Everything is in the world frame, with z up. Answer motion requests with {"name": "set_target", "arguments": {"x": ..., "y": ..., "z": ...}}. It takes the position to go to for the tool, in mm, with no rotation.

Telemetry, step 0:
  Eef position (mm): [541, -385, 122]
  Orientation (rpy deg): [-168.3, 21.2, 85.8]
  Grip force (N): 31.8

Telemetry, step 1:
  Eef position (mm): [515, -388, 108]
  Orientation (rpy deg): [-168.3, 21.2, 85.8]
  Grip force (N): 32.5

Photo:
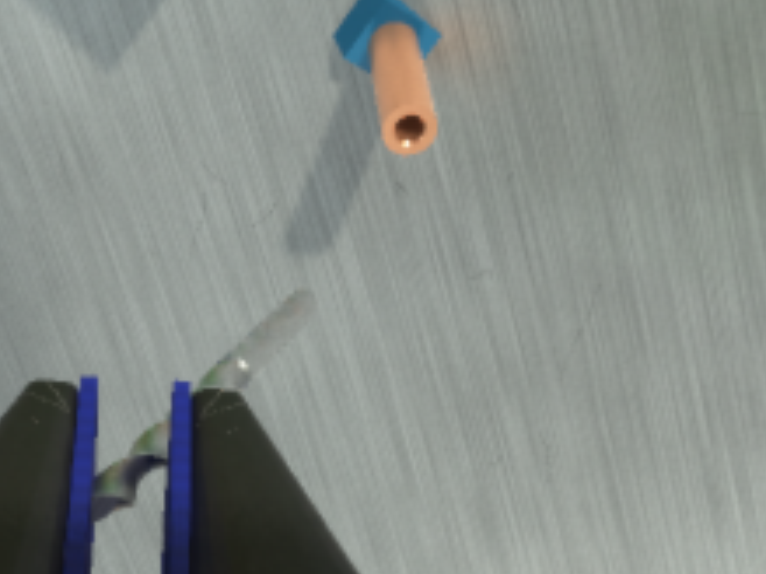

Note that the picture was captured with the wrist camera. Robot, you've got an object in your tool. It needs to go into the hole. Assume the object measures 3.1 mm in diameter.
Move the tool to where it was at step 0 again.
{"name": "set_target", "arguments": {"x": 541, "y": -385, "z": 122}}
